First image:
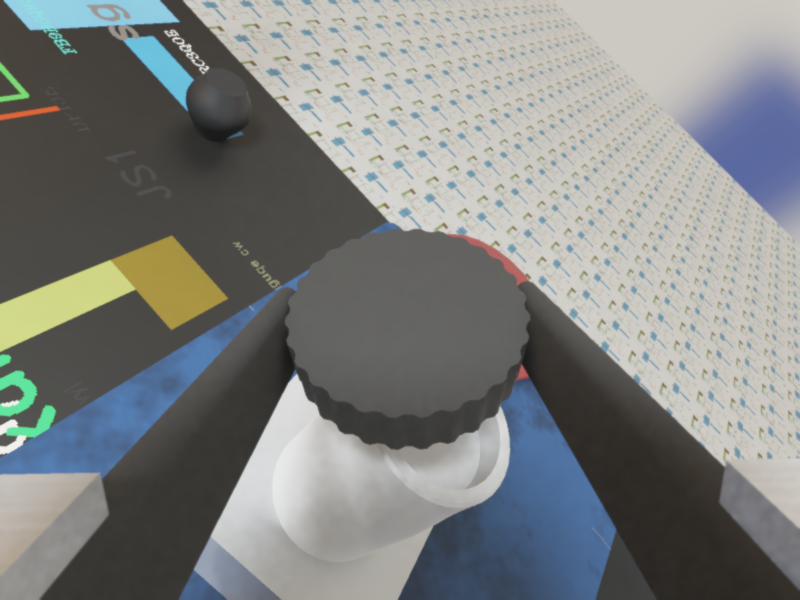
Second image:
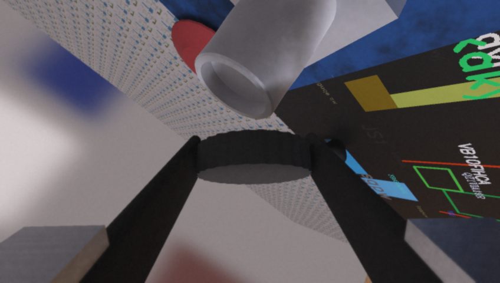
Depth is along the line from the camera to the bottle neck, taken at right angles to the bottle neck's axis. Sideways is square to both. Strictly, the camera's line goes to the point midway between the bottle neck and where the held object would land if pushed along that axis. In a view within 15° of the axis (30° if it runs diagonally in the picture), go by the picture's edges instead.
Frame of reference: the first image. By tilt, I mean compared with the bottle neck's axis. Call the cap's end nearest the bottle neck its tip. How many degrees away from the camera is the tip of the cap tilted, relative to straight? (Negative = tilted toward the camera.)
21°
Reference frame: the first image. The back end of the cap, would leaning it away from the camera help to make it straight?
Yes
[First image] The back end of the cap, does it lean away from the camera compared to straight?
No
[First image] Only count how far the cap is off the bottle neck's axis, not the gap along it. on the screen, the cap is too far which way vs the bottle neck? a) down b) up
b
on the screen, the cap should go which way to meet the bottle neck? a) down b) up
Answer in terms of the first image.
a
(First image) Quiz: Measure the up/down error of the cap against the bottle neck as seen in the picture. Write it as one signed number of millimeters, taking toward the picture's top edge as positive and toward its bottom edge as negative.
+22.1 mm
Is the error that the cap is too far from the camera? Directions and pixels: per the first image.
No
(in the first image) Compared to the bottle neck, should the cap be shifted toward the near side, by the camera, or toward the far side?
Toward the far side, 14.3 mm.
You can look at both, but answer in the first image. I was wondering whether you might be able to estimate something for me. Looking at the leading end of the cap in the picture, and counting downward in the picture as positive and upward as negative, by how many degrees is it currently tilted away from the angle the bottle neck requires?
+24°
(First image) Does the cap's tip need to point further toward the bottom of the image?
No
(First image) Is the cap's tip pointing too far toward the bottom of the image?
Yes
